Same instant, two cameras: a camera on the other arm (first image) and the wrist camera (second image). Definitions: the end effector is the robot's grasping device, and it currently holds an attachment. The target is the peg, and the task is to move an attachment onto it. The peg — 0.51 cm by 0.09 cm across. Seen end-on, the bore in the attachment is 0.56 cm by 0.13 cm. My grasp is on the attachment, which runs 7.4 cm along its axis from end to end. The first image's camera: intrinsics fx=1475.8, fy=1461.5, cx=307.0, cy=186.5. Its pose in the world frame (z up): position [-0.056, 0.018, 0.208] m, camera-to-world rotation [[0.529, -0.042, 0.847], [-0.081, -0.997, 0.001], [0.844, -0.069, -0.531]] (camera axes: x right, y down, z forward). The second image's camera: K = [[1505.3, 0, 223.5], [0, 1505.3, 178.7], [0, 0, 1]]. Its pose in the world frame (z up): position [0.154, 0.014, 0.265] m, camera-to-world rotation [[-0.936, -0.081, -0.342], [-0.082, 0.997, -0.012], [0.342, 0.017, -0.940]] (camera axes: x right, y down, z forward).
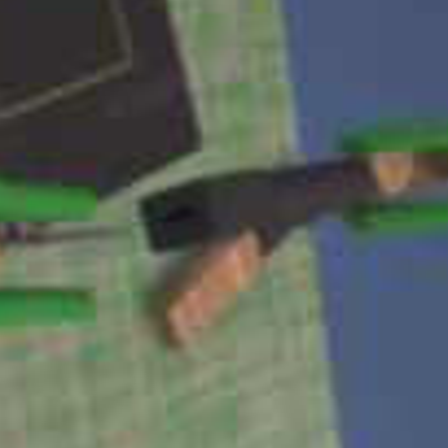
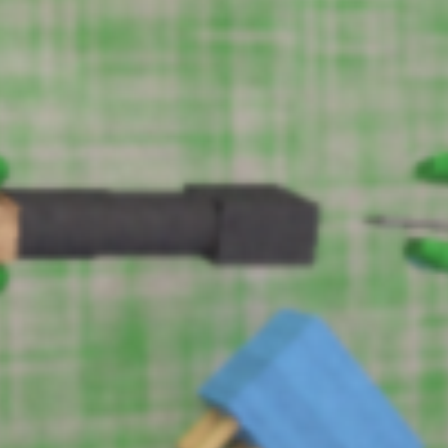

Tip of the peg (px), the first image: (113, 233)
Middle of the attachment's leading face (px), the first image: (175, 216)
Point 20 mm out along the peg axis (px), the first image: (217, 222)
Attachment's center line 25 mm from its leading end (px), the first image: (300, 193)
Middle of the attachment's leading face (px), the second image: (296, 224)
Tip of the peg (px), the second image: (373, 220)
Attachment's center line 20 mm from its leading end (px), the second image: (138, 223)
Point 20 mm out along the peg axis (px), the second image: (219, 207)
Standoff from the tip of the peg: 10 mm
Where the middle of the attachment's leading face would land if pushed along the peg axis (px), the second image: (376, 230)
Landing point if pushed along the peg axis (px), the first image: (118, 222)
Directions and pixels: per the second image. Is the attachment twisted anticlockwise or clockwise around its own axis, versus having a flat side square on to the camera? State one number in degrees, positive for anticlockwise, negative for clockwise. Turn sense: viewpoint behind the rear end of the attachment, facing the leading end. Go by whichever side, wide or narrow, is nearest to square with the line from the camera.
-13
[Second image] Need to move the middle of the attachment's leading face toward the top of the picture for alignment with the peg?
Yes
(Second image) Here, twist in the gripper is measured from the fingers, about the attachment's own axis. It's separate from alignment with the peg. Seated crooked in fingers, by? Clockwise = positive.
+13°
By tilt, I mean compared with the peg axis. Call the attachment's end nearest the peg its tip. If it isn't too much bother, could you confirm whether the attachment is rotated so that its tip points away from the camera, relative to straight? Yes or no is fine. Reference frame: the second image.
Yes
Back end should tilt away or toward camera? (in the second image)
away
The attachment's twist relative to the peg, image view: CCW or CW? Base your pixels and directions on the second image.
CW
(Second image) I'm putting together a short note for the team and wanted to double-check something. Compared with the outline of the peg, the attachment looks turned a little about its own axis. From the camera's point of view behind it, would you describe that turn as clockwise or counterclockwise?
Clockwise
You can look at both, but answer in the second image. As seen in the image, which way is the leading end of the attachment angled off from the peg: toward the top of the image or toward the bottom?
top
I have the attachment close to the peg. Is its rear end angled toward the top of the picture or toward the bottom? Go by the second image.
Bottom
